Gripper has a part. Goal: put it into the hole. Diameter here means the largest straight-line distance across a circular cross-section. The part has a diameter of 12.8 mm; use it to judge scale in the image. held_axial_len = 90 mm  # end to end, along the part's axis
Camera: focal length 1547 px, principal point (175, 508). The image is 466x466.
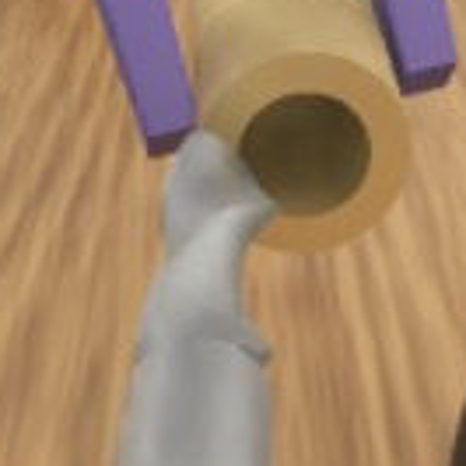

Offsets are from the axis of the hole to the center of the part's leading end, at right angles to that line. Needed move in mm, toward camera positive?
-1.6 mm
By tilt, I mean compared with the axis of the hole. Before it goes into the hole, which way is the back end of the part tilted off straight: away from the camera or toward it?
The back end is tilted 3° toward the camera.
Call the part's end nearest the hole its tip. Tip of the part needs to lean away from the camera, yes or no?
No
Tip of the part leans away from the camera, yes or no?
Yes
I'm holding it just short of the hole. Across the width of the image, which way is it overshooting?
To the left.
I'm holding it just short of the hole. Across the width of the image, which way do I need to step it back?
To the right.
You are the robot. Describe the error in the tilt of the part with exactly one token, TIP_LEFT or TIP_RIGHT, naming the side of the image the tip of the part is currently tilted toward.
TIP_RIGHT
